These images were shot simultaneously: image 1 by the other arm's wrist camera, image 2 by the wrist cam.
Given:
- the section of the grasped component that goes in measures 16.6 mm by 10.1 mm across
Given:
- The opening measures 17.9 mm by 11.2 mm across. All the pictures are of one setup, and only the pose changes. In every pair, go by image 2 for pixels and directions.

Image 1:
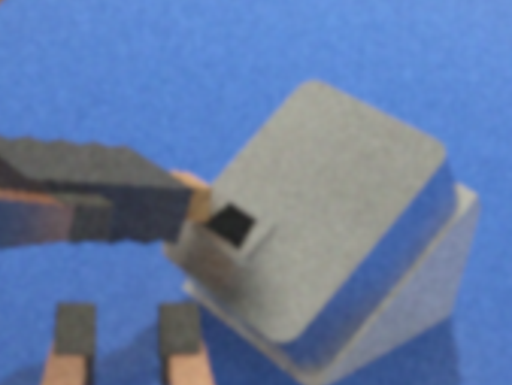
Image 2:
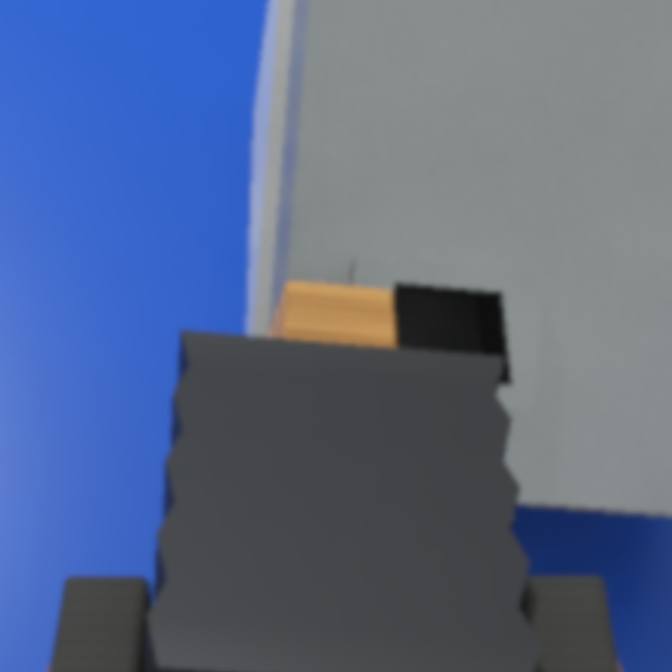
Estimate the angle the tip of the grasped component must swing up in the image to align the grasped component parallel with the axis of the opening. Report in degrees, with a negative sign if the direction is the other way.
-33
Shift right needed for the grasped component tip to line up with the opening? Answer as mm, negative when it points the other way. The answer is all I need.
13.9
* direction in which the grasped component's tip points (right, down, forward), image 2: [0.00, -0.67, 0.75]
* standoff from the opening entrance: 4.6 mm

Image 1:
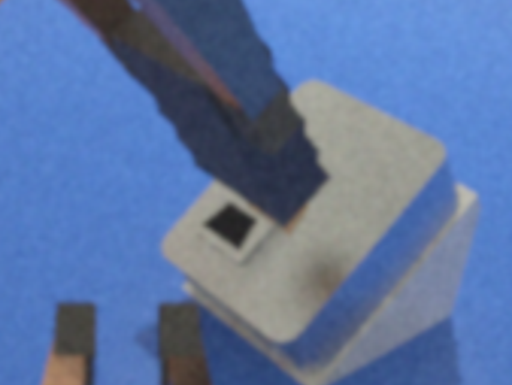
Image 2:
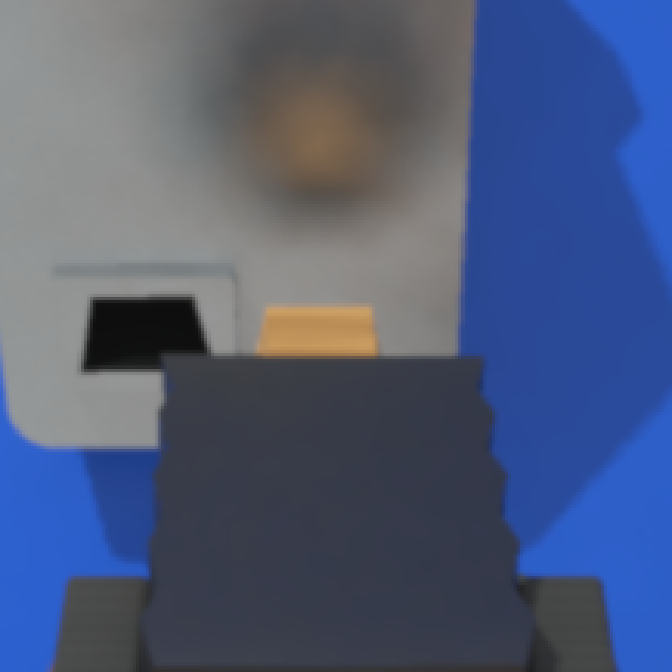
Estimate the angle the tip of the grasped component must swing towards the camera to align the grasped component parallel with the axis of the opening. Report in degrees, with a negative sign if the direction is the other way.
2
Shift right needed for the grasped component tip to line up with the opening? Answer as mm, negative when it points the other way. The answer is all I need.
-21.3
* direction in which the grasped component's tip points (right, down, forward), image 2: [-0.03, -0.62, 0.78]
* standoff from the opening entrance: 15.2 mm

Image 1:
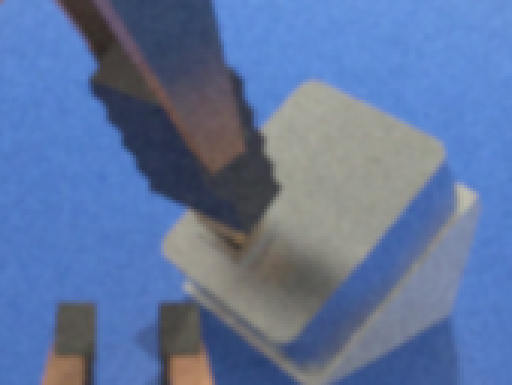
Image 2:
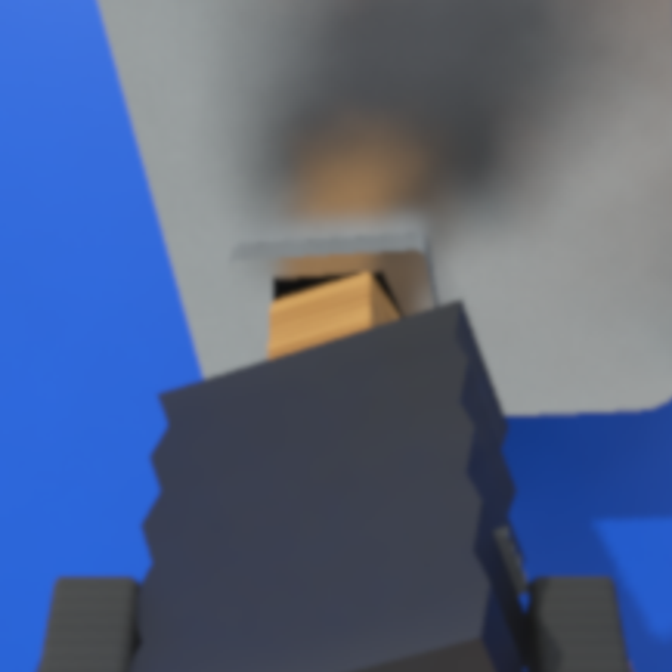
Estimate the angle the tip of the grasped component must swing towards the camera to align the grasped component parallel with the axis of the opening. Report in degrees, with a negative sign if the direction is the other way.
7
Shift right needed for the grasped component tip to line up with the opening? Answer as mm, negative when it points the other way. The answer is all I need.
0.0
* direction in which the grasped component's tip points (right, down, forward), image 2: [0.00, -0.67, 0.75]
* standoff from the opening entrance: 1.4 mm
